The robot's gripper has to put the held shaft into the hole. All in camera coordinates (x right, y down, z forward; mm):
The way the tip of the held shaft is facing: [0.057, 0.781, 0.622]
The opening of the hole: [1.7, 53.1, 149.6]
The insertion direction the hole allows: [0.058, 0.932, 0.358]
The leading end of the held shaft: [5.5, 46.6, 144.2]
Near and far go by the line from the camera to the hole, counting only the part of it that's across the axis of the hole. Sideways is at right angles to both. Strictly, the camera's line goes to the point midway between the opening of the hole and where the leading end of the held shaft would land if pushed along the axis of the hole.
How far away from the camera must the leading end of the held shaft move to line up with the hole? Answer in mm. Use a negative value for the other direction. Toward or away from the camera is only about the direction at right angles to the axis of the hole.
2.7
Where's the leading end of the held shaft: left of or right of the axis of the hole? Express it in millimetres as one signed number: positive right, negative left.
4.2
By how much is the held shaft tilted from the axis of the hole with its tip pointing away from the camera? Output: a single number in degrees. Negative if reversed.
17.5
